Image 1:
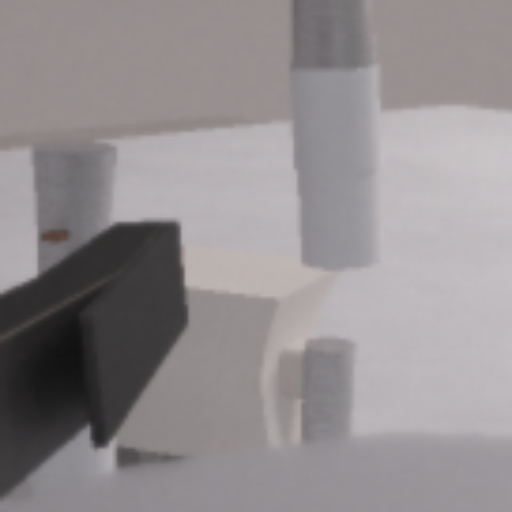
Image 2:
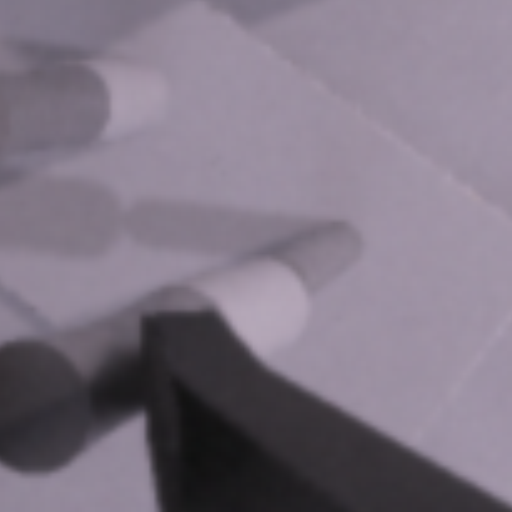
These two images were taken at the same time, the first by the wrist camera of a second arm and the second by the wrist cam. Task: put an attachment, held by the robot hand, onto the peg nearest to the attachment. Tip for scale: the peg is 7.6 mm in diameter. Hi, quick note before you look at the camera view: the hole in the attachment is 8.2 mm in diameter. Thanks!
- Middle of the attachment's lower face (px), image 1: (341, 261)
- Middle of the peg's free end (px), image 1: (329, 344)
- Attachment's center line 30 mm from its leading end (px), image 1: (333, 57)
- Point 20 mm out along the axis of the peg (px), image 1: (335, 212)
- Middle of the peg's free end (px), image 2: (278, 283)
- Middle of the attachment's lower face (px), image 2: (263, 305)
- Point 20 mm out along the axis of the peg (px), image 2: (239, 308)
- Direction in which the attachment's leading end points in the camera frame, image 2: [0.42, -0.13, 0.90]
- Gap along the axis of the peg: 12.8 mm
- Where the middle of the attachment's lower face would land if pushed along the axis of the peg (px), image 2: (286, 289)
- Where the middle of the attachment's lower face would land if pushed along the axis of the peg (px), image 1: (338, 344)

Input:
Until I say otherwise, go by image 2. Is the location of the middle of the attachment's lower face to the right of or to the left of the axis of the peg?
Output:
Right

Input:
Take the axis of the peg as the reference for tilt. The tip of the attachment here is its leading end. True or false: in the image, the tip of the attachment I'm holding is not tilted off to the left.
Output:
True

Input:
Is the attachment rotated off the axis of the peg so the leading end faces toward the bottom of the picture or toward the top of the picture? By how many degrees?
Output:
Down, 1.1°

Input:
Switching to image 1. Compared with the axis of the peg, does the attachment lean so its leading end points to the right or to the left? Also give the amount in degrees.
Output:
Right, 4.5°

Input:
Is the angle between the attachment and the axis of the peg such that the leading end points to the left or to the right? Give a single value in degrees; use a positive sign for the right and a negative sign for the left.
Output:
4.5

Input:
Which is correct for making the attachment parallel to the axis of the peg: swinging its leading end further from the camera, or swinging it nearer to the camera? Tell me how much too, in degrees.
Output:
Nearer, 0.7°

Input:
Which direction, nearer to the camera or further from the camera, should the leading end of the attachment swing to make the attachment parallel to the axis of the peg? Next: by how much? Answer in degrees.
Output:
Nearer, 0.7°
